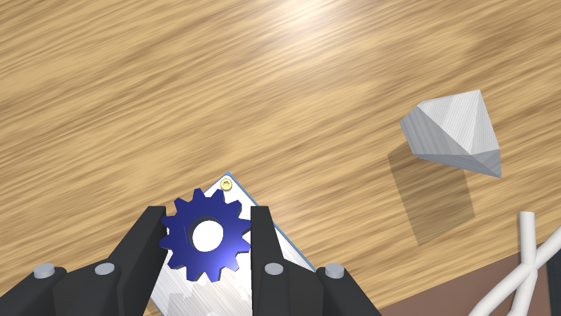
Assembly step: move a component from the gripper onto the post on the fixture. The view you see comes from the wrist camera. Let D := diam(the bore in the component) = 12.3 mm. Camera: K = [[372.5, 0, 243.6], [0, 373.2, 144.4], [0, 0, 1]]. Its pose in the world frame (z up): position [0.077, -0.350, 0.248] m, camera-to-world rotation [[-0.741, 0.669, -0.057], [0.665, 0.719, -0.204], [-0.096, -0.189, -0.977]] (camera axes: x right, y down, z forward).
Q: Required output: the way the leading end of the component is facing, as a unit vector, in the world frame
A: [0.17, 0.05, -0.98]

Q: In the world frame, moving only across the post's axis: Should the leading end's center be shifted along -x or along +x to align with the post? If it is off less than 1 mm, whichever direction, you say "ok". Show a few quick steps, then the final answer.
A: Move right ≈ 4.1 mm, along [-0.74, 0.66, -0.12]
Move toward the bottom of the picture ≈ -1.0 mm, along [0.66, 0.75, 0.11]
x: 4.1 × -0.74 + -1.0 × 0.66 = -3.7 mm
Final answer: -x

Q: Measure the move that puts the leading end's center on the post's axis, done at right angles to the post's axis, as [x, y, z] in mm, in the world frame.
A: [-3.7, 2.0, -0.6]

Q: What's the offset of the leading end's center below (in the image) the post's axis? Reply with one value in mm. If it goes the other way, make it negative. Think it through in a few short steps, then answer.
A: Leading end at (208,237), post at (220,235)
Gap along the axis ≈ 4.1 mm
Pushed straight on, it lands at (209,237)
Its miss has a component of 2.5 px toward the bottom of the picture
Scale that way ≈ 2.61 px/mm
Offset = 2.5 / 2.61 = 1.0 mm
Final answer: 1.0

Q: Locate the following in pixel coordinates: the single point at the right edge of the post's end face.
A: (235,235)

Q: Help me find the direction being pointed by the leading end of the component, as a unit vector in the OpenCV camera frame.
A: [0.00, 0.33, 0.94]

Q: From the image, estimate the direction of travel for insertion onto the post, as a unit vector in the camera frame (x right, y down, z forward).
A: [-0.03, 0.30, 0.95]

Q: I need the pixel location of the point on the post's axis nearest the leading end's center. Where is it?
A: (219,234)
